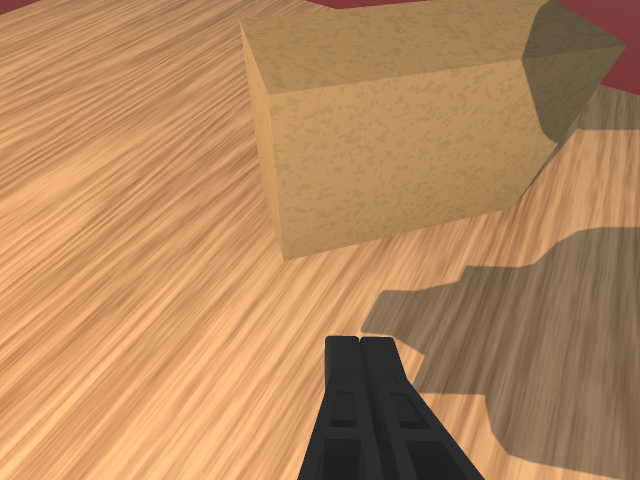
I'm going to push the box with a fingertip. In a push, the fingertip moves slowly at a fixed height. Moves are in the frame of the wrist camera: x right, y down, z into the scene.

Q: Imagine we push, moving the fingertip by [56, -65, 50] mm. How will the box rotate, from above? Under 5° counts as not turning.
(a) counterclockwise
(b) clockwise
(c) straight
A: a
